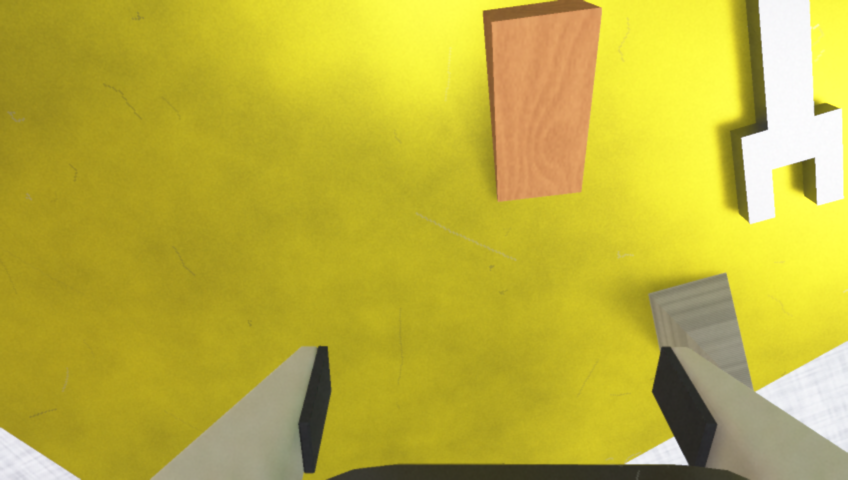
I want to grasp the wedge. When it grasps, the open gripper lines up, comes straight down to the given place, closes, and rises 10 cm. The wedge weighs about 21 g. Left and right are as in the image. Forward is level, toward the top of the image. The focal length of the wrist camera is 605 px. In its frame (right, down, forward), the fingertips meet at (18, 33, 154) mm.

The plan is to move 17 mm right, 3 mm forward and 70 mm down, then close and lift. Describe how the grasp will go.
The fingers miss it, and close on air.
